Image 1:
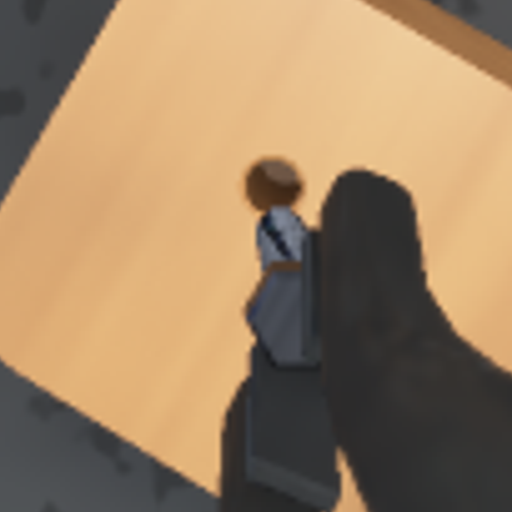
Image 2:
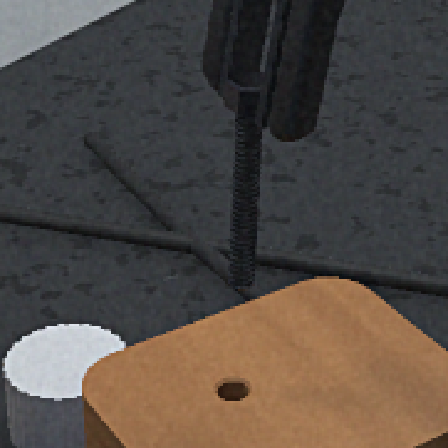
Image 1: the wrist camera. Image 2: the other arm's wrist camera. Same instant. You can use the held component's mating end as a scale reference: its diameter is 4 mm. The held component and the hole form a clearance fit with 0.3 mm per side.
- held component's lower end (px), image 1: (280, 232)
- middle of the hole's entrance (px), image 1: (272, 188)
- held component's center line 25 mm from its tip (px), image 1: (297, 302)
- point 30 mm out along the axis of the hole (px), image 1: (244, 250)
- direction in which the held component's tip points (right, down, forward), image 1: [0.03, 0.00, 1.00]
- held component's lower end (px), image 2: (241, 283)
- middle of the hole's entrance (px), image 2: (232, 388)
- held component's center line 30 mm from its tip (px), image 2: (251, 83)
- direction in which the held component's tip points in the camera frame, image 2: [-0.05, 0.95, 0.32]
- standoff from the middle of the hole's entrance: 17 mm
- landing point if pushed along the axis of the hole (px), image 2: (243, 383)
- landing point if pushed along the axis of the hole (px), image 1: (293, 198)

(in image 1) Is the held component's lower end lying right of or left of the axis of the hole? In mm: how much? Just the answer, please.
right, 2 mm

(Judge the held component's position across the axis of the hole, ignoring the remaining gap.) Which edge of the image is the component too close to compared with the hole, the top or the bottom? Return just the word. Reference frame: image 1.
bottom
